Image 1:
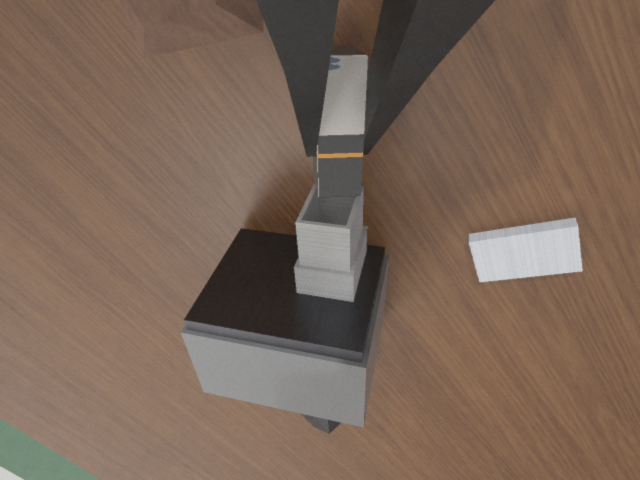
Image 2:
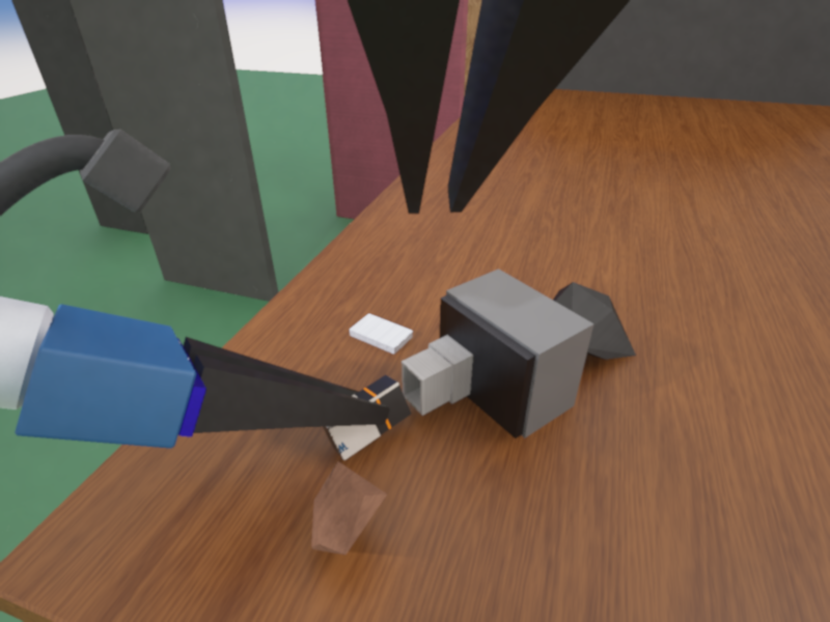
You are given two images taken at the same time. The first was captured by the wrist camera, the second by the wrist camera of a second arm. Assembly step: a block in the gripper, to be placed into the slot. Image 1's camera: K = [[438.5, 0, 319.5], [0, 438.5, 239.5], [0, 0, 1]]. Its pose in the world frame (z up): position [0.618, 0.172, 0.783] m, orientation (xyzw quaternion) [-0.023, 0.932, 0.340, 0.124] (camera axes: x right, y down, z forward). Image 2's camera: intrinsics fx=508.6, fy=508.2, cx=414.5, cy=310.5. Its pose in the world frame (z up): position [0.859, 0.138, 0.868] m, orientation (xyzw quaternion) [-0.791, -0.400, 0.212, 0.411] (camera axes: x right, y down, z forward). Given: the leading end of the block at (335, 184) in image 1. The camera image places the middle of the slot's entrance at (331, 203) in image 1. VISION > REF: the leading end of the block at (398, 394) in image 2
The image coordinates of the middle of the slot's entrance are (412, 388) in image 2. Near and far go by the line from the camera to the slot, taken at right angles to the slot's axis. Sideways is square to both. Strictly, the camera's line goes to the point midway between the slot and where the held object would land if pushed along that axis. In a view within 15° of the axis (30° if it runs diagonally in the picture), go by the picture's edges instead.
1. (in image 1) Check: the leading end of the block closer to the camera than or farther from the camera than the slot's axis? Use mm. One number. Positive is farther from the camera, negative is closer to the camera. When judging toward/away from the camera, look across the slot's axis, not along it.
0.6
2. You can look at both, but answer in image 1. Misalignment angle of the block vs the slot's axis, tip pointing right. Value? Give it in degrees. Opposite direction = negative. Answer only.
-2
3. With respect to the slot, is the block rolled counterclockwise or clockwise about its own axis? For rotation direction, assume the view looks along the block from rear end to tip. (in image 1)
counterclockwise
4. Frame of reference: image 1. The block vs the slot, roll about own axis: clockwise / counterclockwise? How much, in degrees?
counterclockwise, 20°
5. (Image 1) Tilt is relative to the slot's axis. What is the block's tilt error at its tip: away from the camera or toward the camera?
The tip is off by 9° toward the camera.
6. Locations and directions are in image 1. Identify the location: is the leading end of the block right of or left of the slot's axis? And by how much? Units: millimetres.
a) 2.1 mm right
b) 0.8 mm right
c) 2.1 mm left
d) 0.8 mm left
a
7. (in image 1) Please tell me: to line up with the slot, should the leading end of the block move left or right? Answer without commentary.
left
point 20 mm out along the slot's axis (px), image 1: (330, 163)
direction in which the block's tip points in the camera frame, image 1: [0.00, 0.86, 0.51]
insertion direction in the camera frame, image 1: [0.04, 0.77, 0.64]
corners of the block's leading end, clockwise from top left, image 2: (386, 375), (398, 382), (411, 413), (399, 404)
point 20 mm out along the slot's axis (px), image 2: (387, 401)
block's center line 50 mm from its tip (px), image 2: (334, 436)
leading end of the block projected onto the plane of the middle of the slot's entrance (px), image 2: (410, 388)
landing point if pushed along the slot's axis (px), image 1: (336, 202)
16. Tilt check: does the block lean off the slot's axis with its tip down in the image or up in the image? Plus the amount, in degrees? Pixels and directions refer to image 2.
up, 6°
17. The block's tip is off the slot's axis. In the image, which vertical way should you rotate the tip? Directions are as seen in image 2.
Down
